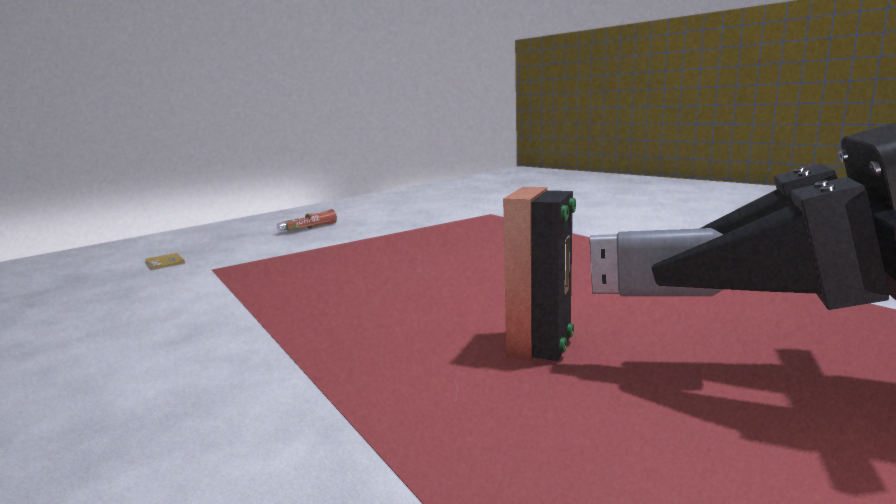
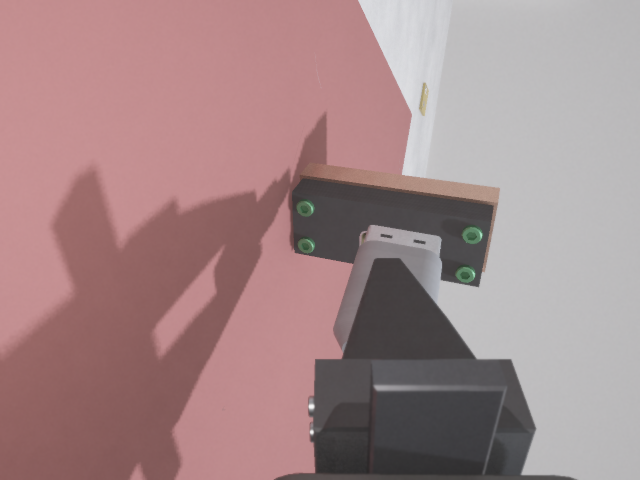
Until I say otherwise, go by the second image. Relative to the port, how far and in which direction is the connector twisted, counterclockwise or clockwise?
It's twisted 3.6° clockwise.
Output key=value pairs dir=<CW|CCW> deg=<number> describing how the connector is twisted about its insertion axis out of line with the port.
dir=CW deg=3.6
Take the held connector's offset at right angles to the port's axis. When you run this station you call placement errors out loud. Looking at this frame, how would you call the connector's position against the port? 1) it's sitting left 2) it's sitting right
2
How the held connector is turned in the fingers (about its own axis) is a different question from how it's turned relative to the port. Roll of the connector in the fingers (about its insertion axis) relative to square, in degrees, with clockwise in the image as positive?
3.8°
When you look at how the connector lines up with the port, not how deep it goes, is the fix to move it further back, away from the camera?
Yes
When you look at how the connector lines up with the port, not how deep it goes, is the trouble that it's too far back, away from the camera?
No
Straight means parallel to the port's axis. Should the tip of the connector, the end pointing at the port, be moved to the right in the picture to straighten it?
Yes
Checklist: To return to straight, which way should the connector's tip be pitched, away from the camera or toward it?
The tip should be pitched 3.7° away from the camera.
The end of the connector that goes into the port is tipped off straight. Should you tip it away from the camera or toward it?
away
